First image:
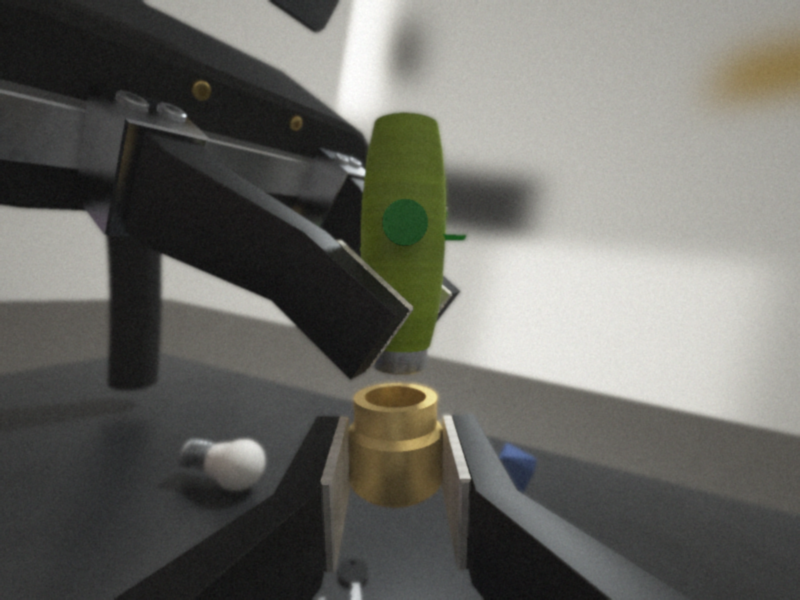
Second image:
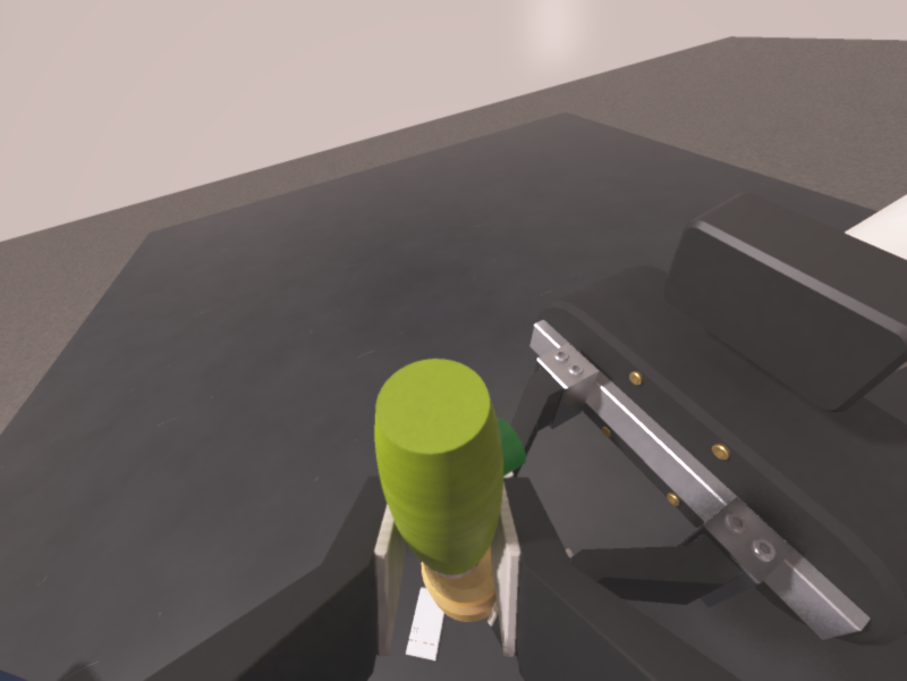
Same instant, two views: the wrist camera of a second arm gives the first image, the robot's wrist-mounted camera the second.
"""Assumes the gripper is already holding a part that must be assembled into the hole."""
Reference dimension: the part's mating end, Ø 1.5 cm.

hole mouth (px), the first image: [395, 395]
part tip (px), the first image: [399, 366]
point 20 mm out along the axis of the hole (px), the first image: [394, 321]
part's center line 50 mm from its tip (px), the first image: [404, 175]
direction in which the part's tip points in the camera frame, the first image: [-0.03, 0.99, 0.12]
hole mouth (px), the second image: [464, 553]
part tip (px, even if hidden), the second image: [453, 545]
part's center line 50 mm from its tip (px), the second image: [438, 445]
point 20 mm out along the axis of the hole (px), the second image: [459, 531]
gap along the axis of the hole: 7.5 mm
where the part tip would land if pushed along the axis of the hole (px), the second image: [455, 553]
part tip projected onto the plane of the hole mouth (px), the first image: [400, 393]

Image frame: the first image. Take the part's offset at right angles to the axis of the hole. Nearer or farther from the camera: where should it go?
nearer

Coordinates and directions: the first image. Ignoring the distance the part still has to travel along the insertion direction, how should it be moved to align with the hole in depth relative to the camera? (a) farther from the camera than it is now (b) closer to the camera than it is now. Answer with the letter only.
b

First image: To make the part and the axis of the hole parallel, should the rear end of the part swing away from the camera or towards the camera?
away

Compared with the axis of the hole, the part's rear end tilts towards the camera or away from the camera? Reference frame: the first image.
towards
